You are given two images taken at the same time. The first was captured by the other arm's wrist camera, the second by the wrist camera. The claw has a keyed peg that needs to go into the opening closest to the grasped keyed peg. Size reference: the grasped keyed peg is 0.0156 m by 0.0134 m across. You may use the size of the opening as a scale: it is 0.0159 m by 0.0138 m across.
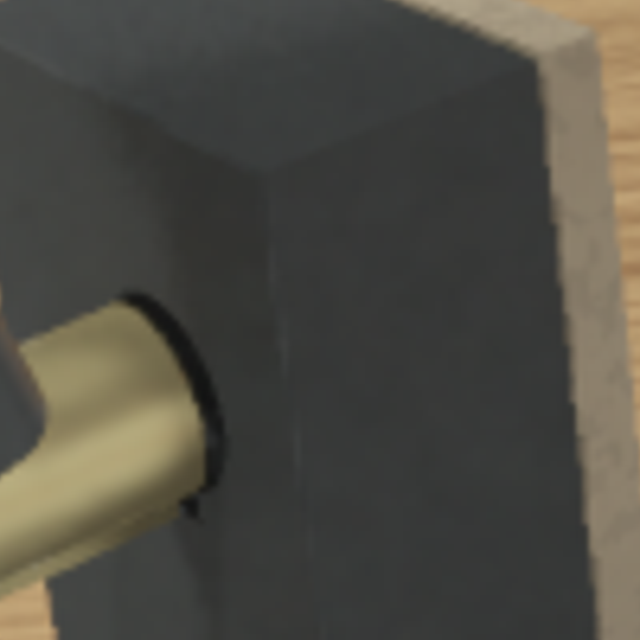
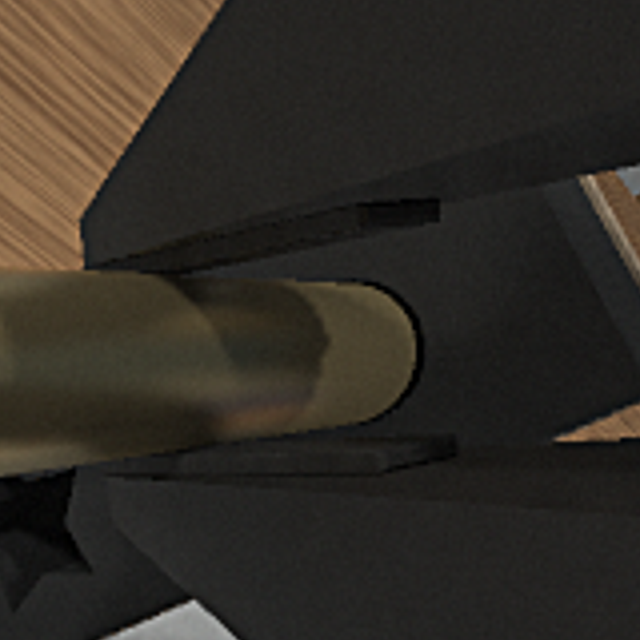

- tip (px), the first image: (155, 396)
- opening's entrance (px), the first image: (164, 391)
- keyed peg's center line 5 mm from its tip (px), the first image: (90, 426)
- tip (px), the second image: (345, 354)
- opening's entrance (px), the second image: (348, 353)
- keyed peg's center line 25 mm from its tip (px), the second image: (222, 361)
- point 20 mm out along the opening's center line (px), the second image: (272, 366)
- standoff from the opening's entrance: 0.07 cm
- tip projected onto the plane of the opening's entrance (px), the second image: (347, 354)
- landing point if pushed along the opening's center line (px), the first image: (164, 392)
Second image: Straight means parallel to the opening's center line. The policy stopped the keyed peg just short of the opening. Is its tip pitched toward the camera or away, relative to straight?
Its tip is pitched toward the camera.
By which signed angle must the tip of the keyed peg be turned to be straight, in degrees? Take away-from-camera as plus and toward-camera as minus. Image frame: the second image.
+4°
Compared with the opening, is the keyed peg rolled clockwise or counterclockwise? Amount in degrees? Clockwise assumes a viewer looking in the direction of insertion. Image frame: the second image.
8° clockwise
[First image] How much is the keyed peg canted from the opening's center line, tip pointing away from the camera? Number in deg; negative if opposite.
-5
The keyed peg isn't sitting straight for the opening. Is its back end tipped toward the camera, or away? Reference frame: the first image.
Away
